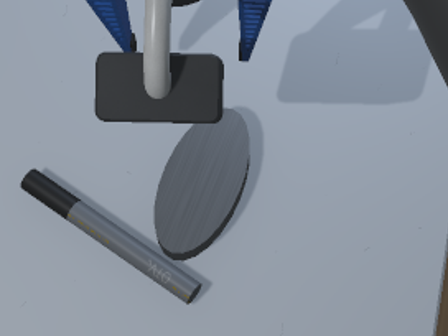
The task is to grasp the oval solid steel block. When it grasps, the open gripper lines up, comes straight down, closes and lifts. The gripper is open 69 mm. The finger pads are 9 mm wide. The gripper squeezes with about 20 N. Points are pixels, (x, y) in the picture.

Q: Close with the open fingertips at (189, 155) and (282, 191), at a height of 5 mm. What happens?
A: A finger hits the oval solid steel block on the way in.
